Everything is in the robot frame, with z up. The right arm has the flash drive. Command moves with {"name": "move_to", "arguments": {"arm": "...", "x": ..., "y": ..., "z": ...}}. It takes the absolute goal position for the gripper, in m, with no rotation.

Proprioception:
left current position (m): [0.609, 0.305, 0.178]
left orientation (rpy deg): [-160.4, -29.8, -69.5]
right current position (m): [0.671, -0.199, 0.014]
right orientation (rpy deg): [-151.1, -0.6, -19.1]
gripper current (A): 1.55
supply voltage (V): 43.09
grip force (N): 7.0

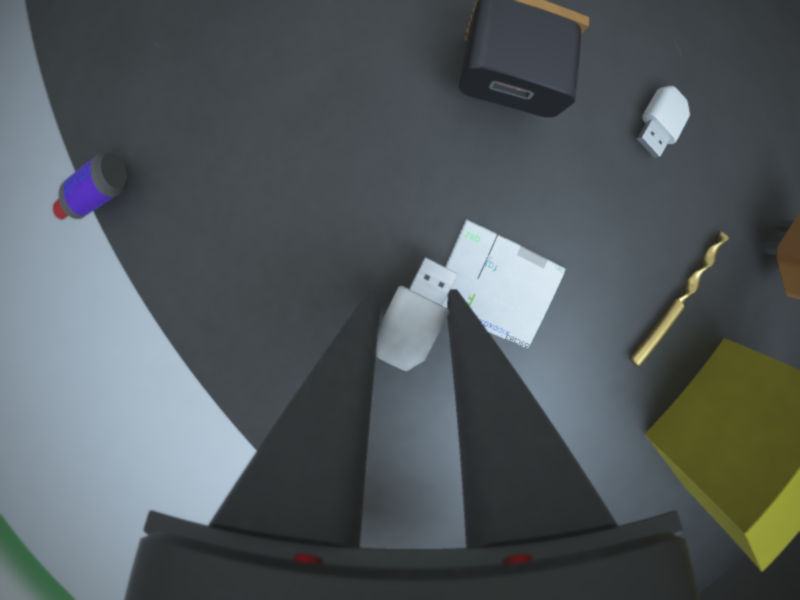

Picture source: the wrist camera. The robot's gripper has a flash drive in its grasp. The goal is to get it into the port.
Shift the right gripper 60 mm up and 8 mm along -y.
{"name": "move_to", "arguments": {"arm": "right", "x": 0.671, "y": -0.207, "z": 0.074}}
